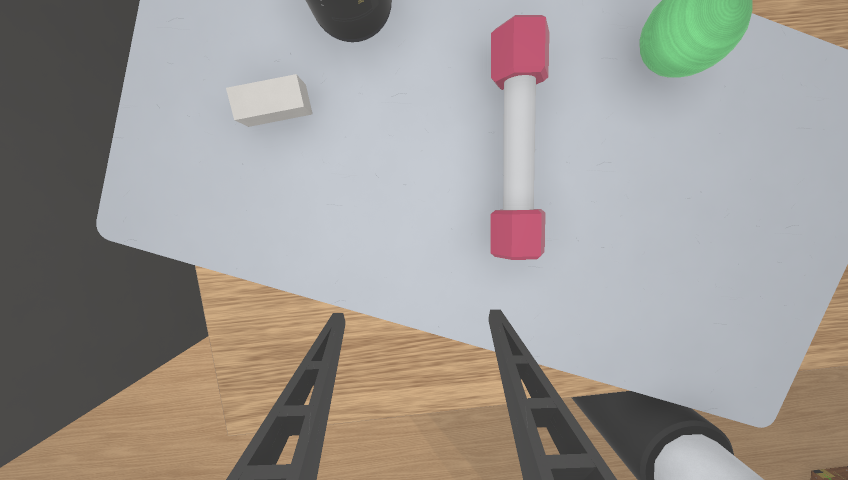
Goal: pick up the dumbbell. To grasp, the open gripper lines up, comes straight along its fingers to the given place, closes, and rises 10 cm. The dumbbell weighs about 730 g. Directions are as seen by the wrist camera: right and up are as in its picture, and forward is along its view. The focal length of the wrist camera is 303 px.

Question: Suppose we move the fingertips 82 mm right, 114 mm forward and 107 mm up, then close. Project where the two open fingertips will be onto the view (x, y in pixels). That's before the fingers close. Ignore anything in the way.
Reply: (481, 150) and (559, 149)

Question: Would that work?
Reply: Yes.
